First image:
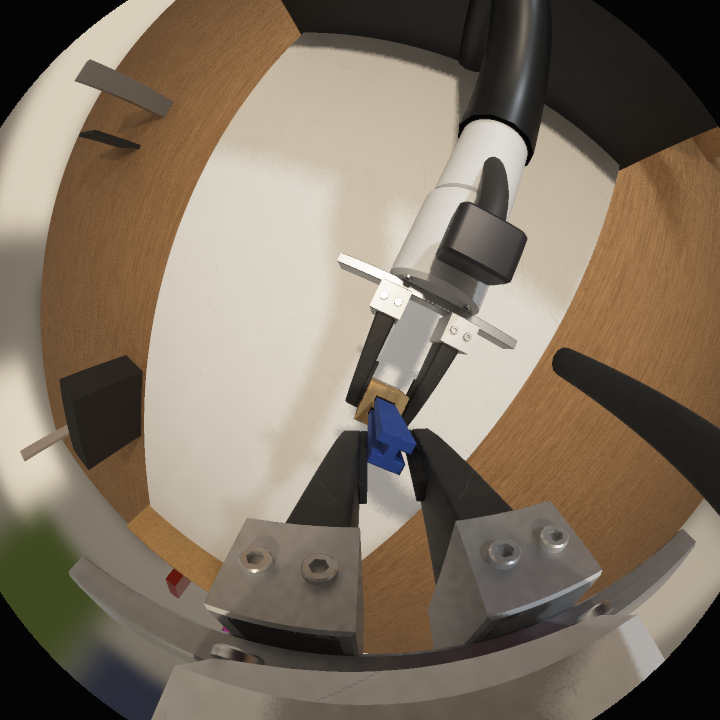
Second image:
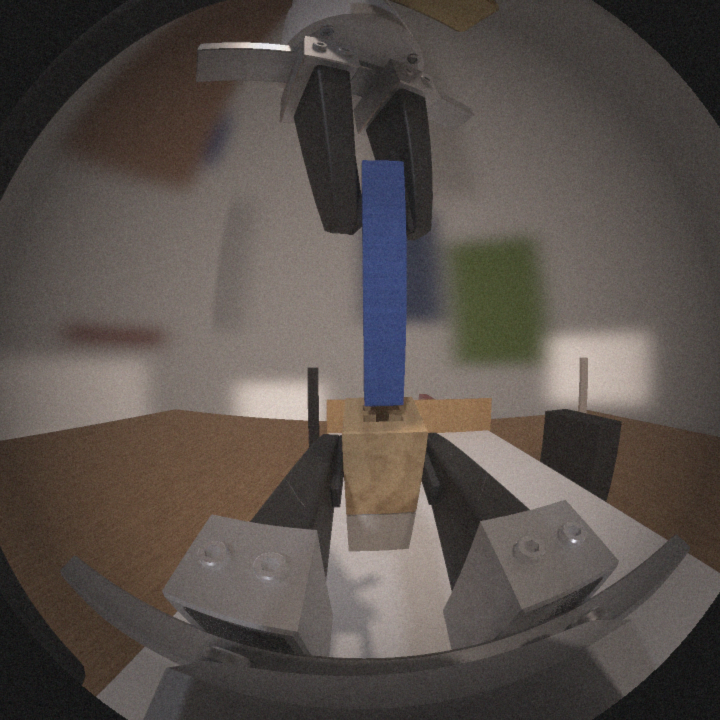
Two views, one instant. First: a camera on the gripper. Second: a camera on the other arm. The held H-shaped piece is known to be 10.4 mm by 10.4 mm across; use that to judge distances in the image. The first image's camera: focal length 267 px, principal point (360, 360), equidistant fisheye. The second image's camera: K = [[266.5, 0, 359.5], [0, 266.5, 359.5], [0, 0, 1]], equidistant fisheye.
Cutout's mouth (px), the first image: (381, 408)
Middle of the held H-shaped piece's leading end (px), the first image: (381, 410)
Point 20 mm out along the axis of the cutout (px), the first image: (383, 416)
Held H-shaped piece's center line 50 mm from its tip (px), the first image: (388, 438)
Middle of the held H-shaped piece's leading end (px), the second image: (382, 398)
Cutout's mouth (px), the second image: (382, 412)
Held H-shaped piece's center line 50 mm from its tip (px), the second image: (382, 216)
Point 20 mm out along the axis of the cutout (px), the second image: (383, 344)
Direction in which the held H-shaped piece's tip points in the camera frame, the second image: [0.01, 0.96, 0.27]
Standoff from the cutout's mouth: 4 mm
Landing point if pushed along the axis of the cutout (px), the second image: (382, 412)
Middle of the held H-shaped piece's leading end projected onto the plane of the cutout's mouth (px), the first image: (381, 409)

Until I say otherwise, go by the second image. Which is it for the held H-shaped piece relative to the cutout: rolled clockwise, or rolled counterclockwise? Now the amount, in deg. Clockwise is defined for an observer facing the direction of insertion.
0°

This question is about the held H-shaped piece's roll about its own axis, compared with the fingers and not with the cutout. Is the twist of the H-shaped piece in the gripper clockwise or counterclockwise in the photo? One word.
clockwise

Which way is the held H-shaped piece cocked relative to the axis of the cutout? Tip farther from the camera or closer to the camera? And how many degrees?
0°

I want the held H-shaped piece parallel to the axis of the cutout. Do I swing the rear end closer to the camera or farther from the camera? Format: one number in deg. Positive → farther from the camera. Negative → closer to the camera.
0

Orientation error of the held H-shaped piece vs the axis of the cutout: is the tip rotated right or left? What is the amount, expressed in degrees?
0°

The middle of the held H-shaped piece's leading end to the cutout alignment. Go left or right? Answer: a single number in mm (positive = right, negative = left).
0

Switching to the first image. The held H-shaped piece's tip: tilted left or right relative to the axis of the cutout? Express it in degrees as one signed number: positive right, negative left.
0

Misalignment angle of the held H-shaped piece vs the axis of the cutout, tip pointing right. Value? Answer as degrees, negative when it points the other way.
0

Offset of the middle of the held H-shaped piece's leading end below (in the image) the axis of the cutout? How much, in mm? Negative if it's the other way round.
0

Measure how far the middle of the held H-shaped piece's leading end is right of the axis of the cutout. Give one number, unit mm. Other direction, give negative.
0
